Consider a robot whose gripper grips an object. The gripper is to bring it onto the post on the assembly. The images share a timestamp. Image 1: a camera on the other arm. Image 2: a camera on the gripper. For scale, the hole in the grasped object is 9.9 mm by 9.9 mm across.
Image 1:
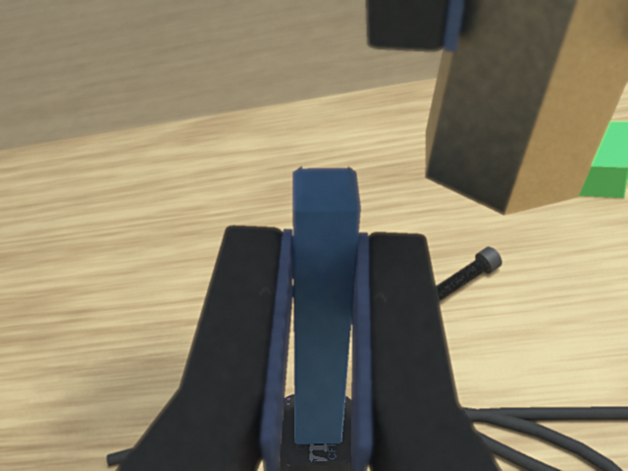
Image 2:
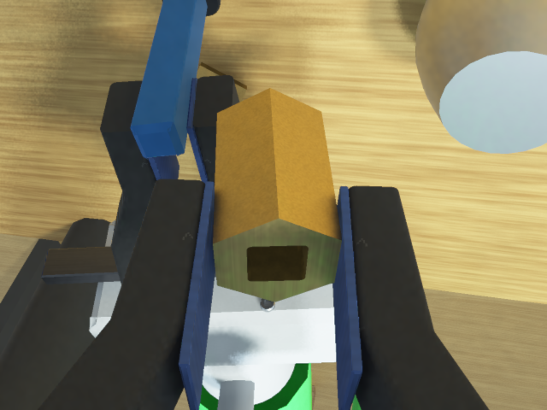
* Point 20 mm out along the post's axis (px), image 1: (330, 50)
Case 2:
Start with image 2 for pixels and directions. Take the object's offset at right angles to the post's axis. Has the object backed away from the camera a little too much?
No
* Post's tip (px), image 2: (157, 144)
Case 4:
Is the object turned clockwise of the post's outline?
Yes.
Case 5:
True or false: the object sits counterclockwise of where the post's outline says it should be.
False.
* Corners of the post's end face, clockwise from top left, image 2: (133, 133), (169, 129), (179, 156), (145, 159)
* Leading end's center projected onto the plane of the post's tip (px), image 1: (494, 175)
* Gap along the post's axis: 1.9 mm
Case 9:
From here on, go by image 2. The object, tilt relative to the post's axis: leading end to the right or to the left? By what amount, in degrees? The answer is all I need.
2.7° left
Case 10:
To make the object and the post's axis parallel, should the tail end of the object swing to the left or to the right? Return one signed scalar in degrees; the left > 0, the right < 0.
2.7
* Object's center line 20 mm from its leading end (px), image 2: (273, 208)
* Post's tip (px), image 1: (325, 181)
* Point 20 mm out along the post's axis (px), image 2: (142, 217)
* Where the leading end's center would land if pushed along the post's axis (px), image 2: (269, 127)
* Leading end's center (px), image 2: (269, 134)
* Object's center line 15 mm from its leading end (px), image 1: (526, 68)
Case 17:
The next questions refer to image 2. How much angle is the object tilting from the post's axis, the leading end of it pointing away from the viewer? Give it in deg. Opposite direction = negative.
0.9
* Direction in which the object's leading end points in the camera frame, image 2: [-0.04, -0.74, 0.67]
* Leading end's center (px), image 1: (496, 164)
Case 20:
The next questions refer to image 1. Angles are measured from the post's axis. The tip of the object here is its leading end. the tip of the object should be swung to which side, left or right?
right
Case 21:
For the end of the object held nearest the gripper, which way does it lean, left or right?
right
